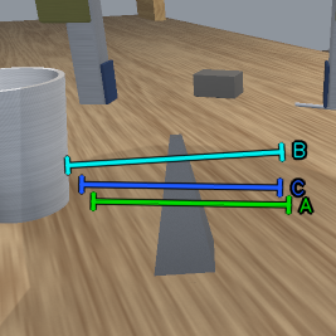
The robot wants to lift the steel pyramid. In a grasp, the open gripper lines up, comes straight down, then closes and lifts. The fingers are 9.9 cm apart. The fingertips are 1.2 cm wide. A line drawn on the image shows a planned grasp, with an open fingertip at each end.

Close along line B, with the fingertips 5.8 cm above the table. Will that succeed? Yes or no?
Yes
